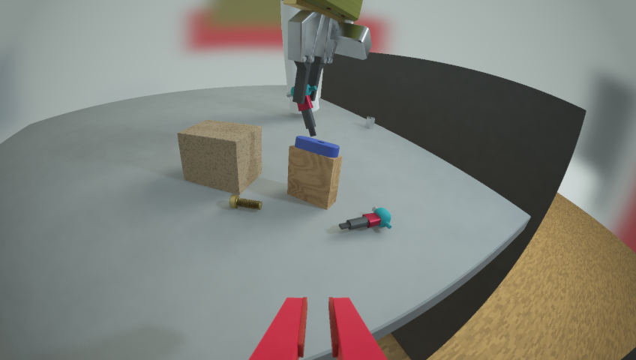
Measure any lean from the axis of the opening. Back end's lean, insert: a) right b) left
b
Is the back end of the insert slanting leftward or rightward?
It slants leftward.
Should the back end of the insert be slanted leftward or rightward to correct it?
It should be slanted rightward.
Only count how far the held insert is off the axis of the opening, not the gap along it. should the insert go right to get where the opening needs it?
yes
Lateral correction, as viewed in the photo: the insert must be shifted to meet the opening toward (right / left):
Right
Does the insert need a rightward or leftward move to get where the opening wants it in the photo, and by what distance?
Rightward, 9 mm
